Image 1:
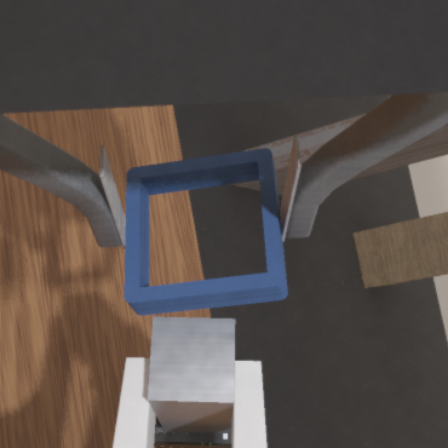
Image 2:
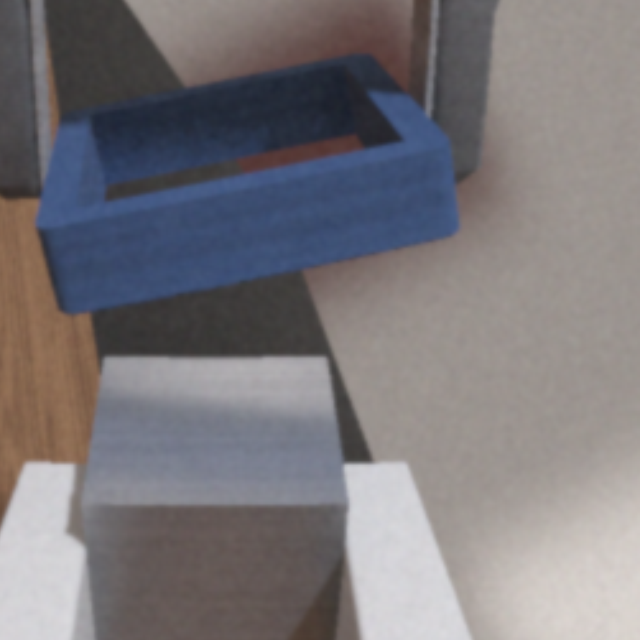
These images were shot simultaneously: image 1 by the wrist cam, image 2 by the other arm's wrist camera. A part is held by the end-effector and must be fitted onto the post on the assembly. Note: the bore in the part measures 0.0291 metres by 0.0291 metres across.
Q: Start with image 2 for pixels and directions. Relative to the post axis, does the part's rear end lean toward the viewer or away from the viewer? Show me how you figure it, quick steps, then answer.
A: If it were straight, the part would be seen about 64° from end-on
It's seen about 69° from end-on
Its rear end leans 69 - 64 = 5° away from the viewer, so its leading end points toward the viewer
=> Away

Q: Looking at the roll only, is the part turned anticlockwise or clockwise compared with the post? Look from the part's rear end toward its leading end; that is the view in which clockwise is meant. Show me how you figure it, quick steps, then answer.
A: Across its leading end, its midline runs from (68, 240) to (415, 169)
Matched to the post, that would run from (69, 234) to (418, 173)
So it's rolled about 5° anticlockwise
=> Anticlockwise

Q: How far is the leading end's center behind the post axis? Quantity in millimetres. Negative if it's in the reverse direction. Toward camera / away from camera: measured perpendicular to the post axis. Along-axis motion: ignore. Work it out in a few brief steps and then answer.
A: Image 2: leading end at (242, 205), post at (215, 425)
Image 1: leading end at (207, 238), post at (192, 358)
Let g be the gap along the axis, d the offset away from image 2's camera, and s the offset to the right in image 2
s ≈ 2.3 mm
In image 2 it looks 22.1 mm out along the axis: 0.79 g + 0.61 d - 0.01 s = 22.1
In image 1 it looks 27.6 mm out along the axis: 0.22 g + 0.95 d - 0.2 s = 27.6
Solving: g = 6.3 mm, d = 28.1 mm
=> 28.1

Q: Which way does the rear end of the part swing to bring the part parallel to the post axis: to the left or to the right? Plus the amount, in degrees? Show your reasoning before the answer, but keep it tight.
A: Leading end at (242, 205)
10 mm back along its center line: (224, 111)
If it were straight, that would be at (243, 112)
The difference has a component of 19.2 px to the left
At about 10.23 px/mm, that's 19.2 / 10.23 = 1.9 mm
Its rear end leans asin(1.9 / 10) = 11° that way, so its leading end points to the right
=> 11° right

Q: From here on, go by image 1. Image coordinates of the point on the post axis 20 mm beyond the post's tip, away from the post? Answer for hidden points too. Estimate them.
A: (189, 337)

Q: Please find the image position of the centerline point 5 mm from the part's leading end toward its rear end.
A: (203, 229)

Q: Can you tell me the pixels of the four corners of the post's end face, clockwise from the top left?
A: (152, 316), (235, 318), (233, 402), (147, 400)

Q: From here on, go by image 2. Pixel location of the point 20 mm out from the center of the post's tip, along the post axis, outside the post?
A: (215, 204)

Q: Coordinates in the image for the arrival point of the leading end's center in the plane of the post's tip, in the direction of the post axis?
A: (242, 261)

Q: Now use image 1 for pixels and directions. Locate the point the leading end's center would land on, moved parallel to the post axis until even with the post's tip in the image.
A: (207, 248)

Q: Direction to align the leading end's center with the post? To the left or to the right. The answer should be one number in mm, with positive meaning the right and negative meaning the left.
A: -5.8

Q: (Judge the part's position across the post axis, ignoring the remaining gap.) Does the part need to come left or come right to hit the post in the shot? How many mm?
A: Left, 5.8 mm
